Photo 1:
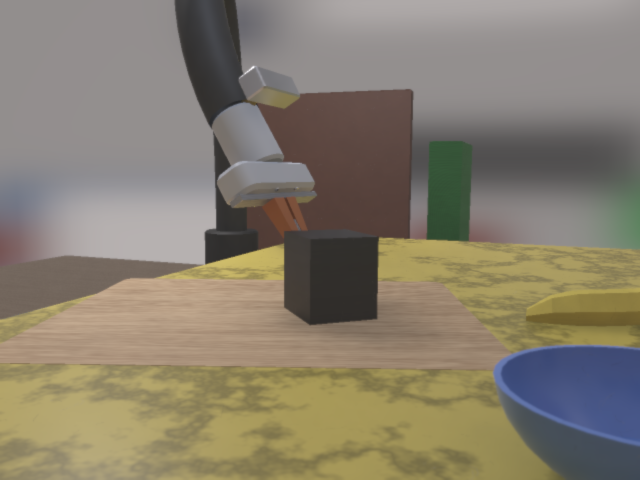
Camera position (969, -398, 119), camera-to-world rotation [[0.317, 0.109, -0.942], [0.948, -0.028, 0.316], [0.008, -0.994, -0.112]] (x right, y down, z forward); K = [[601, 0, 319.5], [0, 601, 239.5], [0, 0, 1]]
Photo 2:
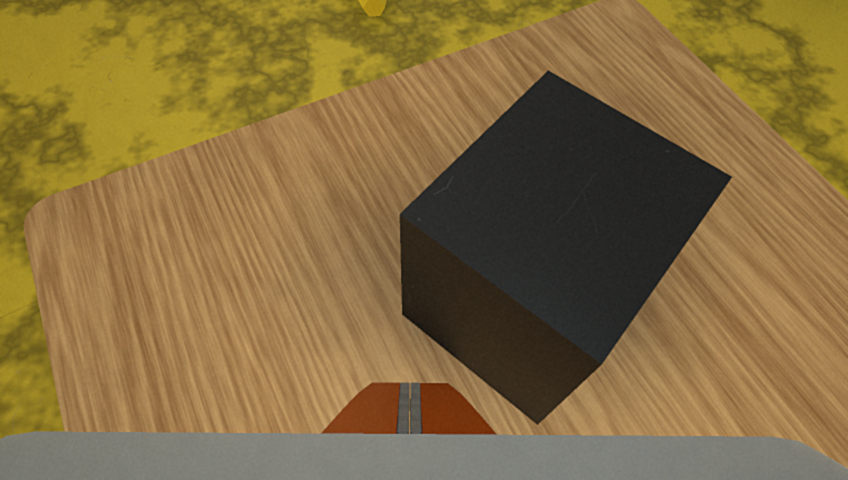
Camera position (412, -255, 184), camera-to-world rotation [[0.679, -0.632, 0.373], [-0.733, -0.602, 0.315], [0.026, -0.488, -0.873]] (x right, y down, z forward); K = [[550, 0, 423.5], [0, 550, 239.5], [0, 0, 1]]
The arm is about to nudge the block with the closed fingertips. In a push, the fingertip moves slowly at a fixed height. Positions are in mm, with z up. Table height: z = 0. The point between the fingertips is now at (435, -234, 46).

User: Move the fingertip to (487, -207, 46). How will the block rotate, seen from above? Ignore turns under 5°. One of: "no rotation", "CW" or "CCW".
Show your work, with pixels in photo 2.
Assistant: The push goes from (409, 404) to (466, 209).
In photo 2, it goes mostly up.
The center of mass is at (542, 255). Projected to the push's height, it's at (551, 236).
The push's line passes left of the center of mass.
Pushing up, left of the center of mass, turns it clockwise.
Answer: CW
